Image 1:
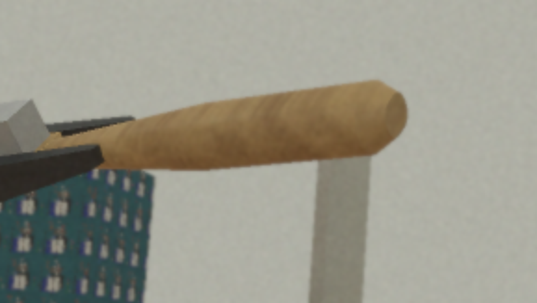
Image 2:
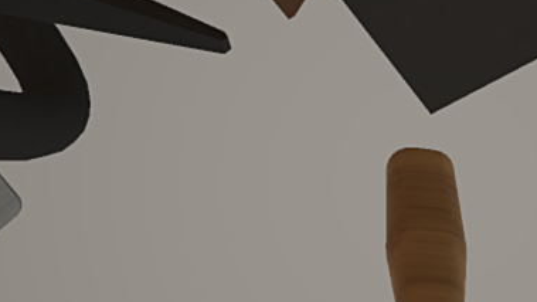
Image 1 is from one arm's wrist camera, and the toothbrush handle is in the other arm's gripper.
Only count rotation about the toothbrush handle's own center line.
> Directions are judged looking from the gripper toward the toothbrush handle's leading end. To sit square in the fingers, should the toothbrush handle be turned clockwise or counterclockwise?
counterclockwise

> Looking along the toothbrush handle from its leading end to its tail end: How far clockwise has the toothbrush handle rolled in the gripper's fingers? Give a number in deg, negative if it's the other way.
-9

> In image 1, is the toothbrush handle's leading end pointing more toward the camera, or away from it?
toward

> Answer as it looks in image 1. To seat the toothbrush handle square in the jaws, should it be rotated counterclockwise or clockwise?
clockwise

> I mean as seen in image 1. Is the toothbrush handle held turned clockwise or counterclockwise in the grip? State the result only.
counterclockwise

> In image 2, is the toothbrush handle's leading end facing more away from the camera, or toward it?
away
